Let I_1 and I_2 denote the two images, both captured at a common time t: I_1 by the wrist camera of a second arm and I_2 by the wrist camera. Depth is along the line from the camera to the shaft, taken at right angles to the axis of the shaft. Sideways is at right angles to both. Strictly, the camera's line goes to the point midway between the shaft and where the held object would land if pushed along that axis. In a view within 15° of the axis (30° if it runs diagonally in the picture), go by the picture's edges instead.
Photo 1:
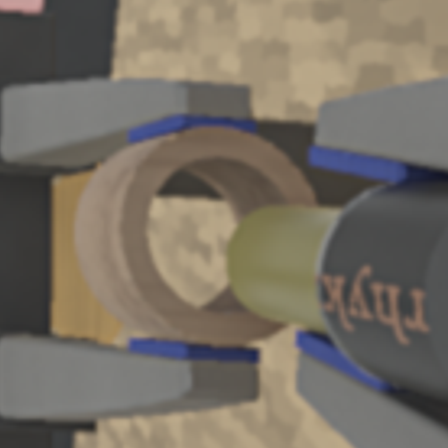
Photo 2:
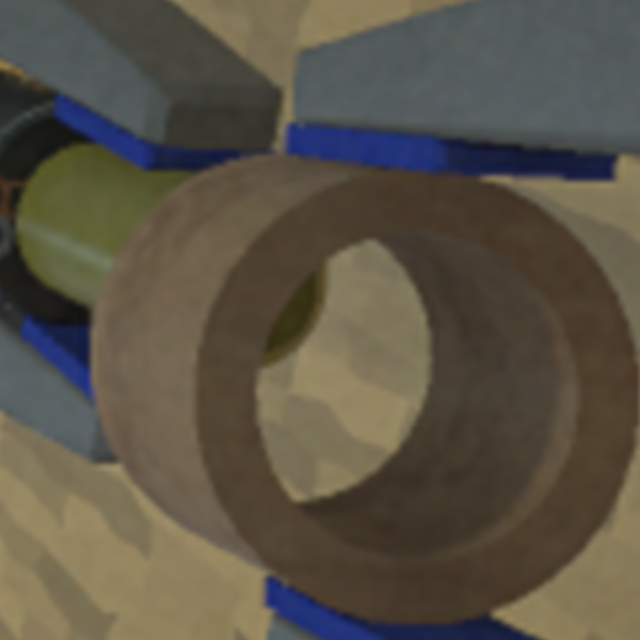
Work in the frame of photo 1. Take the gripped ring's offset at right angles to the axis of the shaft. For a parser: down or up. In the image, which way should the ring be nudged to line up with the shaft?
down
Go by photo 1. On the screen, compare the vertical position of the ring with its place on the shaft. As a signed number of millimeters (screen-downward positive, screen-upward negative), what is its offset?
-2 mm
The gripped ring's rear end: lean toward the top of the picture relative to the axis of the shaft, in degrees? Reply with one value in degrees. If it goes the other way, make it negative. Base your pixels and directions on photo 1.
-6
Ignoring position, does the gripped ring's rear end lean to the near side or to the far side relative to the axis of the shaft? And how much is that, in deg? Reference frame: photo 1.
near side, 2 deg
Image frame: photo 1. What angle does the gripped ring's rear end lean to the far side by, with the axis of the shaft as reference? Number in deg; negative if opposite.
-2
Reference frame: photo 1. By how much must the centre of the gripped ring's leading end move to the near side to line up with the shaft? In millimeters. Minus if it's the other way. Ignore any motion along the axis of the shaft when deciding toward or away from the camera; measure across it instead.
-2
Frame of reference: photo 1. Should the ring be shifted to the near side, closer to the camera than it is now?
No
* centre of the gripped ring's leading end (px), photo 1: (223, 234)
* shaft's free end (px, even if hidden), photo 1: (272, 261)
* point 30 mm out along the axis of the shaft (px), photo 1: (168, 244)
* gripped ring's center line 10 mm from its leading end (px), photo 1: (186, 237)
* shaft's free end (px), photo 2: (255, 290)
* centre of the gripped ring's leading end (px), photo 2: (287, 355)
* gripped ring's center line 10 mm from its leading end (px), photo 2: (372, 382)
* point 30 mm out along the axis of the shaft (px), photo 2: (544, 415)
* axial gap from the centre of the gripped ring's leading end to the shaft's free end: 8 mm
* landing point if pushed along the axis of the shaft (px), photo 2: (223, 324)
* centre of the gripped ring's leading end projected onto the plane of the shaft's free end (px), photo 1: (254, 238)
